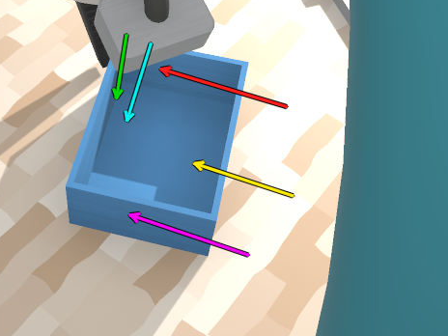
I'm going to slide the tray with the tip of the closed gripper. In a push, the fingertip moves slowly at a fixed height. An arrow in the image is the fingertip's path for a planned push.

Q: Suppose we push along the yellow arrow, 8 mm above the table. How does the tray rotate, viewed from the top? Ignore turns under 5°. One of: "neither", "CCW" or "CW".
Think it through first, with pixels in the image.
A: The push goes from (292, 195) to (194, 163).
In the image, it goes mostly left.
The center of mass is at (160, 146). Projected to the push's height, it's at (159, 153).
The push's line passes through the center of mass.
Pushing left, through the center of mass, slides it with almost no turn.
Answer: neither
